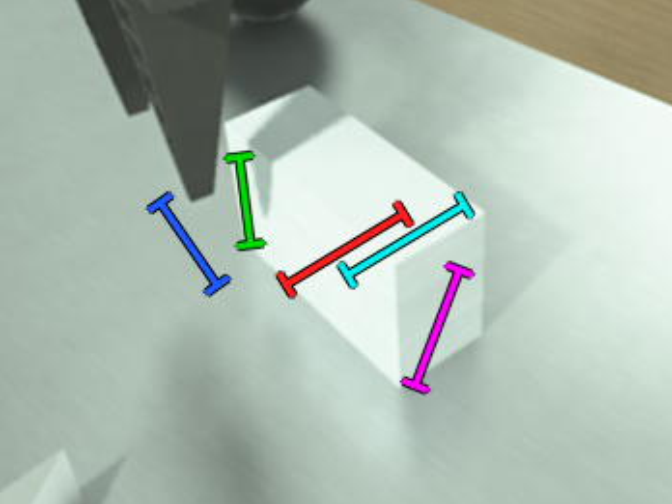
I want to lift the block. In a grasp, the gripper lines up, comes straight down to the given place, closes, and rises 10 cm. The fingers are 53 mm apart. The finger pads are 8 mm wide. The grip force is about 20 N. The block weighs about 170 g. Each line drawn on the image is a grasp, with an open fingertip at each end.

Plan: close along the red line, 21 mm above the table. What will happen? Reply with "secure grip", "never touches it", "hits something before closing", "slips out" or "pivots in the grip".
secure grip
